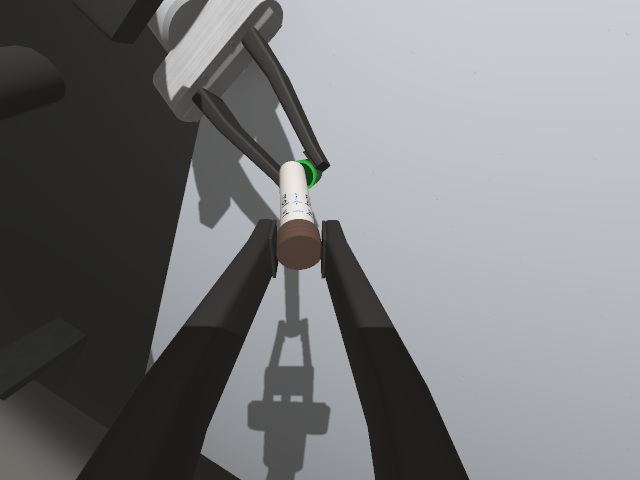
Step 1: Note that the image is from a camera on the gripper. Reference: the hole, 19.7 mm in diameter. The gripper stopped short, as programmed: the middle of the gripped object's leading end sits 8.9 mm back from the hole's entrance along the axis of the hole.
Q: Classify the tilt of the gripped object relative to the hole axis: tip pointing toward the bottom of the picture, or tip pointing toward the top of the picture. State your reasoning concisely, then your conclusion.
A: Tip at [292, 172]
50 mm back along its center line: [295, 210]
If it were straight, that would be at [271, 179]
The difference has a component of 31.9 px toward the bottom of the picture
At about 1.77 px/mm, that's 31.9 / 1.77 = 18.0 mm
Its rear end leans asin(18.0 / 50) = 21° that way, so its tip points toward the top of the picture
Final answer: Up

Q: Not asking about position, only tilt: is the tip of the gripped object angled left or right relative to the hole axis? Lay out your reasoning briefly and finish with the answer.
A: Tip at [292, 172]
50 mm back along its center line: [295, 210]
If it were straight, that would be at [271, 179]
The difference has a component of 20.7 px right
At about 1.72 px/mm, that's 20.7 / 1.72 = 12.0 mm
Its rear end leans asin(12.0 / 50) = 14° that way, so its tip points left
Final answer: Left

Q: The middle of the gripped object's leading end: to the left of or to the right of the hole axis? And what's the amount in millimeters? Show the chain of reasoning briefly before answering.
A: Tip at [292, 172], hole at [300, 176]
Gap along the axis ≈ 8.9 mm
Pushed straight in, it lands at [294, 171]
Its miss has a component of 5.5 px left
Scale that way ≈ 1.29 px/mm
Offset = 5.5 / 1.29 = 4.3 mm
Final answer: Left, 4.3 mm

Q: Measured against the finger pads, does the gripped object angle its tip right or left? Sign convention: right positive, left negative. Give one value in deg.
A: -6

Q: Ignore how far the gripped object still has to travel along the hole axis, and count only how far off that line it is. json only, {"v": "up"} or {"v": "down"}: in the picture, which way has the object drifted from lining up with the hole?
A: {"v": "up"}
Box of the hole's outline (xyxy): [287, 162, 313, 189]
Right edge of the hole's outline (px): [313, 176]
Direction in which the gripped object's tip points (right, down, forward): [-0.12, -0.64, 0.76]
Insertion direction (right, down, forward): [0.13, -0.32, 0.94]
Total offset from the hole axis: 5.3 mm
